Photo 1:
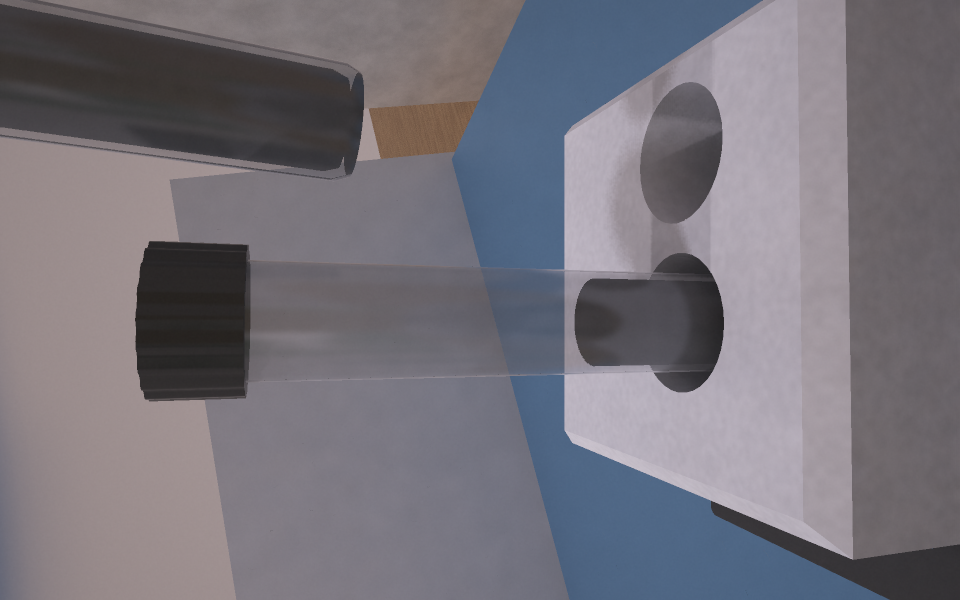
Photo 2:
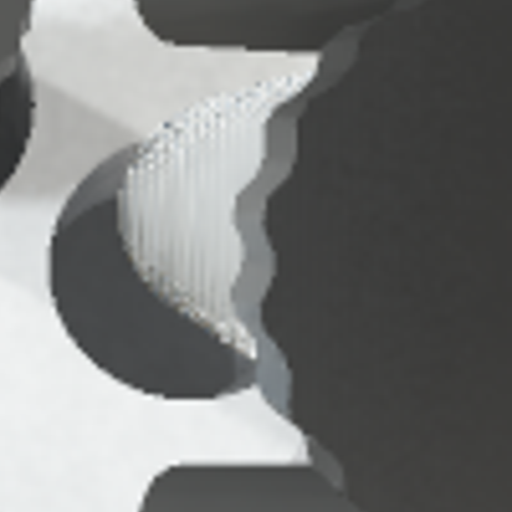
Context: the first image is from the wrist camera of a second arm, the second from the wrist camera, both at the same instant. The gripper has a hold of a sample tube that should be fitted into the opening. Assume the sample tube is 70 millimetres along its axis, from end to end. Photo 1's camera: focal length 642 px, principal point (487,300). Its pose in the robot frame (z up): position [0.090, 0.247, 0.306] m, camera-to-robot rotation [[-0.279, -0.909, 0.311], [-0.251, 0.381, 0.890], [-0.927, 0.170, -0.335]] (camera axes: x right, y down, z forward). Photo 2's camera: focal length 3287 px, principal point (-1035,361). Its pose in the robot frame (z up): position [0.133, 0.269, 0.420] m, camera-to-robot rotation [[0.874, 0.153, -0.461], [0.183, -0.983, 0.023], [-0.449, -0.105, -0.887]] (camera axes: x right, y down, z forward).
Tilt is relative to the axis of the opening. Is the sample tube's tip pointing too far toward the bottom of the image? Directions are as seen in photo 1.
Yes
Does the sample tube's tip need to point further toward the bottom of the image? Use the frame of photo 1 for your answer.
No
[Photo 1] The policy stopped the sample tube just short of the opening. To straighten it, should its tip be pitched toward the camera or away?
Its tip should be pitched toward the camera.
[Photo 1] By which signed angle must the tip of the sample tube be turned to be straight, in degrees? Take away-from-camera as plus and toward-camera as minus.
-3.4°
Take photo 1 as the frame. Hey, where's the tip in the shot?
(353,125)
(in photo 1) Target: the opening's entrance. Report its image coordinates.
(677,154)
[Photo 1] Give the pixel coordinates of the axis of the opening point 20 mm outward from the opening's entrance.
(444,131)
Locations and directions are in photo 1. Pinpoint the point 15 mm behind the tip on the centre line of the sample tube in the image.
(111,85)
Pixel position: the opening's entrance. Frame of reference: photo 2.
(189,265)
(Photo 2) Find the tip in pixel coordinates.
(241,210)
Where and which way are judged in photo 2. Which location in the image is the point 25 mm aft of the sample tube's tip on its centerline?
(314,221)
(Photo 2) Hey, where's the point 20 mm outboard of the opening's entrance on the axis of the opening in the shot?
(224,233)
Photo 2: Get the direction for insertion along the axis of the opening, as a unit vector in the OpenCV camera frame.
[0.29, 0.03, 0.96]
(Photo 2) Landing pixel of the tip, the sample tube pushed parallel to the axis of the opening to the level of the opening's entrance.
(191,257)
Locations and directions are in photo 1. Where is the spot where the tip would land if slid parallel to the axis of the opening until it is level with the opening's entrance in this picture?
(674,156)
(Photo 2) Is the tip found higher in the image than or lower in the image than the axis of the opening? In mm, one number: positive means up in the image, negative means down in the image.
+0.3
